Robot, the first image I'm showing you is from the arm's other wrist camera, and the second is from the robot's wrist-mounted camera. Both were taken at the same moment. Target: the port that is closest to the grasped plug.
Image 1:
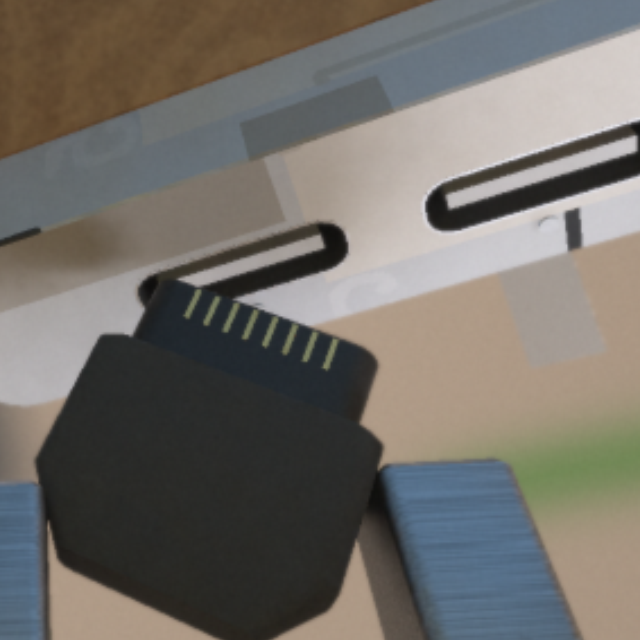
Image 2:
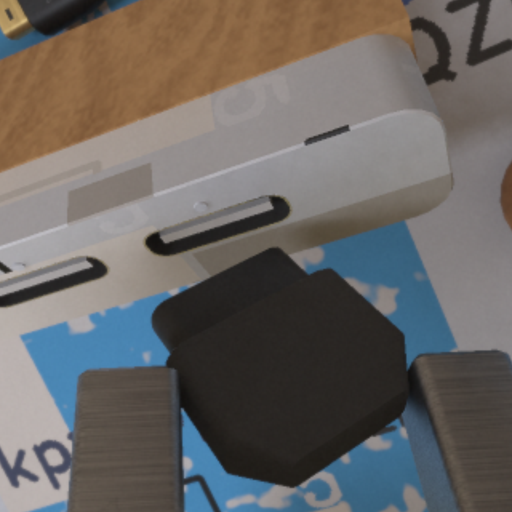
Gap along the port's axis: 10.0 mm
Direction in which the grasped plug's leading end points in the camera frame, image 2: [-0.53, -0.53, 0.66]

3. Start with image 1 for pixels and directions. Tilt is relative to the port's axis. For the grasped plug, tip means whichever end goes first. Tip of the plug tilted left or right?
Right

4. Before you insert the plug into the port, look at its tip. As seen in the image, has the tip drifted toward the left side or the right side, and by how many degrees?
The right side, 29 degrees
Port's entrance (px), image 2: [216, 227]
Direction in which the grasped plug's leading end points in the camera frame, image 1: [0.42, -0.75, 0.51]
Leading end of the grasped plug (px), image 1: [263, 328]
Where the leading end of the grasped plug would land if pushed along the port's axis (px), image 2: [212, 232]
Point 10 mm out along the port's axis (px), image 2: [224, 283]
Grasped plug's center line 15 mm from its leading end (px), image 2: [280, 357]

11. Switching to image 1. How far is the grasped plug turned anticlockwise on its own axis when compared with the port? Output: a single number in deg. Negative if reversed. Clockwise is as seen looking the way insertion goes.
-24

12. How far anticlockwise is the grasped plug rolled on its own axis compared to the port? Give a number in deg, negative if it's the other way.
-24
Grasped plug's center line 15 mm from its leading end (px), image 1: [210, 456]

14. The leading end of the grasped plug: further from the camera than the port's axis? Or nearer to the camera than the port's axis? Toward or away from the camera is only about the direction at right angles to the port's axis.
Nearer

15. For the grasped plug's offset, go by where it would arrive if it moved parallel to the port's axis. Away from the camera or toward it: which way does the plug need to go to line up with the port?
away
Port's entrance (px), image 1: [241, 271]
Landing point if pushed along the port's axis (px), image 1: [248, 261]
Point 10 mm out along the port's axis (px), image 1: [255, 338]

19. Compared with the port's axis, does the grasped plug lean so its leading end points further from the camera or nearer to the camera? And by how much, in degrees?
6° nearer
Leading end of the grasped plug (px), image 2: [219, 288]

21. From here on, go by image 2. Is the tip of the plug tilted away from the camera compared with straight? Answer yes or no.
yes
